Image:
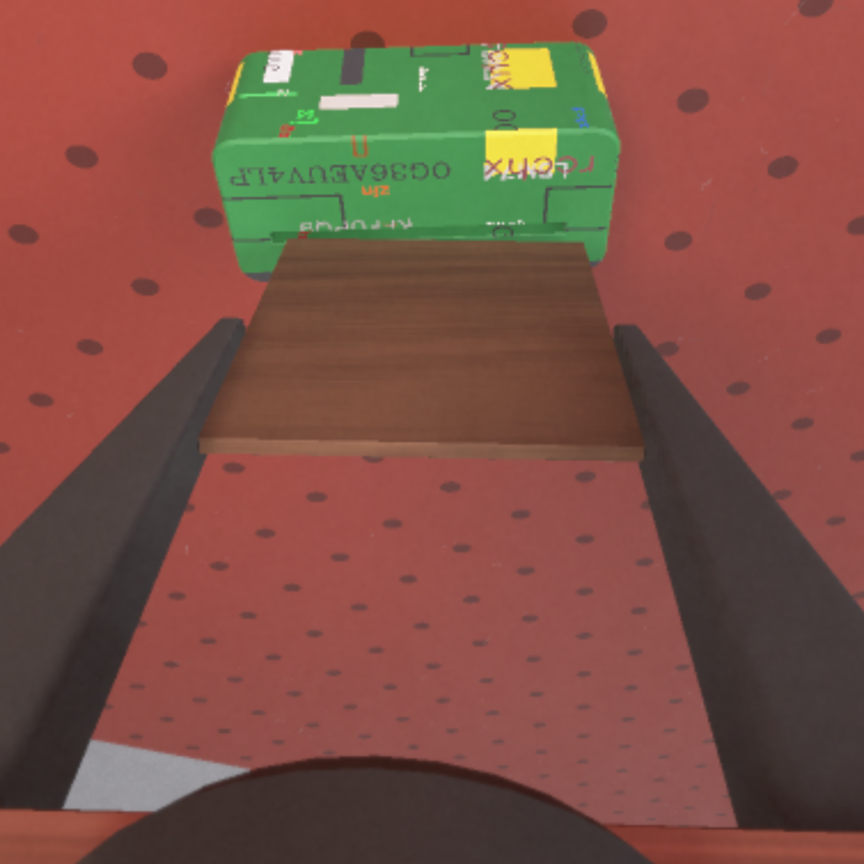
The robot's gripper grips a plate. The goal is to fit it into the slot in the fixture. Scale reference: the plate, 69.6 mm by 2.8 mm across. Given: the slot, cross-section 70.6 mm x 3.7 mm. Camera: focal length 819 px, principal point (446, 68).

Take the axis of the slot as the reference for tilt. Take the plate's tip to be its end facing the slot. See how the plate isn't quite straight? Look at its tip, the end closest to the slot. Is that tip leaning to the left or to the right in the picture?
Right
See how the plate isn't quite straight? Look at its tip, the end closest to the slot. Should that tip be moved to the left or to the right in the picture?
Left
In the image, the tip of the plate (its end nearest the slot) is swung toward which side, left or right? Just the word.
right
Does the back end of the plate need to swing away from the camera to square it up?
Yes
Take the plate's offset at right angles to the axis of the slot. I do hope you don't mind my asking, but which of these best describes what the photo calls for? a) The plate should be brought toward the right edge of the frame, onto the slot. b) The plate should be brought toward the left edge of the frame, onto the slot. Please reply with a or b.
b
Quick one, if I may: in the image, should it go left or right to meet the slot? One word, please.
left
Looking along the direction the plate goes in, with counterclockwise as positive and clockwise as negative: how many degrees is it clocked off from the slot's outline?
-2°
